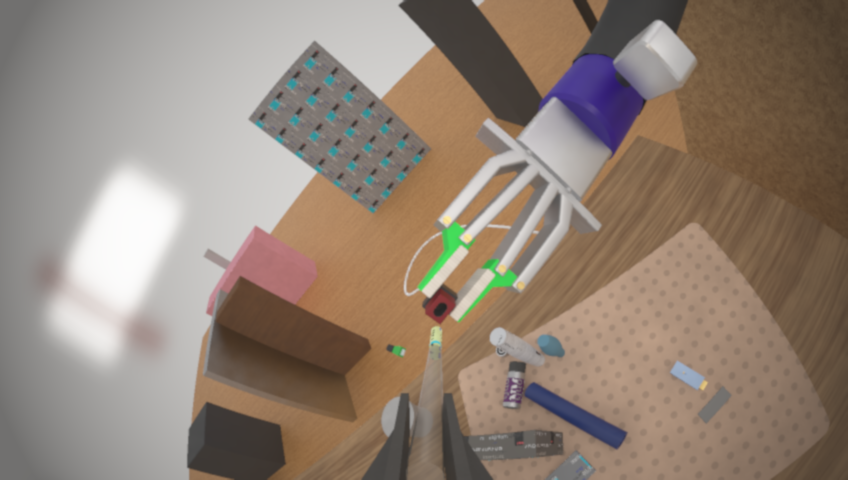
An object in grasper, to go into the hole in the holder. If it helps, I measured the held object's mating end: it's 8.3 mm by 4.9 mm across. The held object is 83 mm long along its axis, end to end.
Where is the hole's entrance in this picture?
[440, 309]

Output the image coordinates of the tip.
[436, 334]

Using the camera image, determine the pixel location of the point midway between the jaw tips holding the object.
[426, 411]

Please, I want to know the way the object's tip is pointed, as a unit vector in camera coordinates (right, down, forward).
[0.07, -0.17, 0.98]

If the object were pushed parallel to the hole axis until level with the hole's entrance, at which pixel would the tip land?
[436, 315]

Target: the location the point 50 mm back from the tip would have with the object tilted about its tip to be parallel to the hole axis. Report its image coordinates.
[437, 388]

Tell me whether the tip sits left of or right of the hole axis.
left

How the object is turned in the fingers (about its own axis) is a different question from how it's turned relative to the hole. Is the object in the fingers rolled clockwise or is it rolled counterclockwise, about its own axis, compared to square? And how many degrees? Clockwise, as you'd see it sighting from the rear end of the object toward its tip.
counterclockwise, 0.3°

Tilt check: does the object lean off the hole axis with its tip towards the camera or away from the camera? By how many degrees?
towards, 5.4°

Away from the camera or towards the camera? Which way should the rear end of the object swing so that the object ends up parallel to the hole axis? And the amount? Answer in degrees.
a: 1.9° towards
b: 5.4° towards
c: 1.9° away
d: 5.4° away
b

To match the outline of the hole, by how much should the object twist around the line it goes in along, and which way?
Clockwise, 36.8°.

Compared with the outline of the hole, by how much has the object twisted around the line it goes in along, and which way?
Anticlockwise, 36.8°.

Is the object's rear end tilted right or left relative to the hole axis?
left

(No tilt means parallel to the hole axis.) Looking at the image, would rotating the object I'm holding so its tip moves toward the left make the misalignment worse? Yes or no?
No

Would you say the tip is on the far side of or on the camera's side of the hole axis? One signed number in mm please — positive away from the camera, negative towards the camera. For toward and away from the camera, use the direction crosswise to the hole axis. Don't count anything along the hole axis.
+3.1

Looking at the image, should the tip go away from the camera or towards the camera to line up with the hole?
towards
